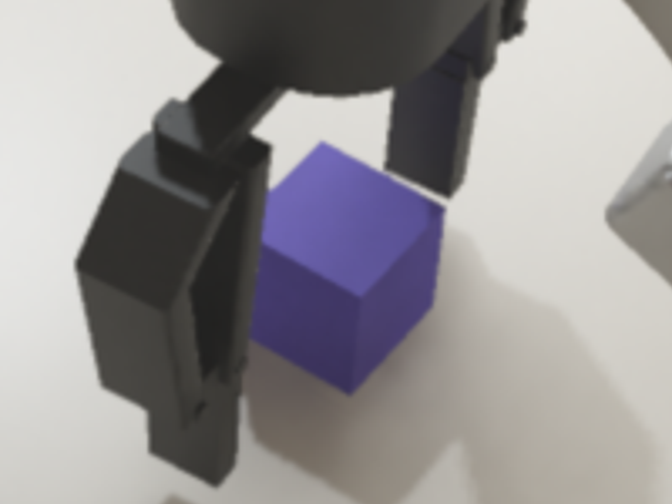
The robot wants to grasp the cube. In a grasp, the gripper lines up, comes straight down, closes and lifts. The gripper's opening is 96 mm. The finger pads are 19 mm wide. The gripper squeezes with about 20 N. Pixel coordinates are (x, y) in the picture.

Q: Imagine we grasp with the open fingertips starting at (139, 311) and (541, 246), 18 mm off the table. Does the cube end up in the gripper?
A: Yes
